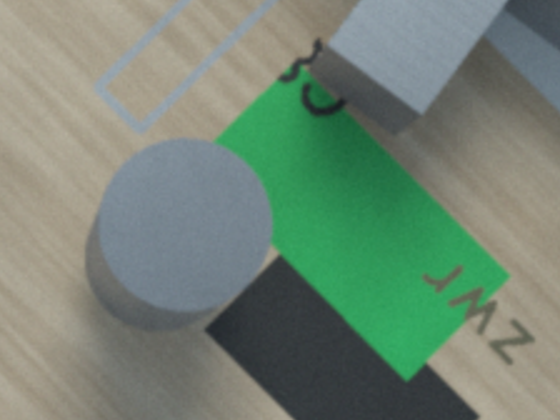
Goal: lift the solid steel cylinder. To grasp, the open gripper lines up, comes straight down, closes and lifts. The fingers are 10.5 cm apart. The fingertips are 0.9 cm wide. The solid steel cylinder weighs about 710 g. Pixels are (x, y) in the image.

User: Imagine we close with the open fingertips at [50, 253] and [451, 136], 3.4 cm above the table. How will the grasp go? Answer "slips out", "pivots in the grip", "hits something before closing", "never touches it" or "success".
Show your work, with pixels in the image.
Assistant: Way in: clear.
The fingers overlap it by 3.8 cm from their tips.
Width at the pads: 3.8 cm
Once gripped, the pads press on it about 15° from head-on.
Weight: about 710 g
Center of mass: [170, 242], 0.6 cm horizontally from the middle of where it's gripped
The pads can hold that.
Answer: success
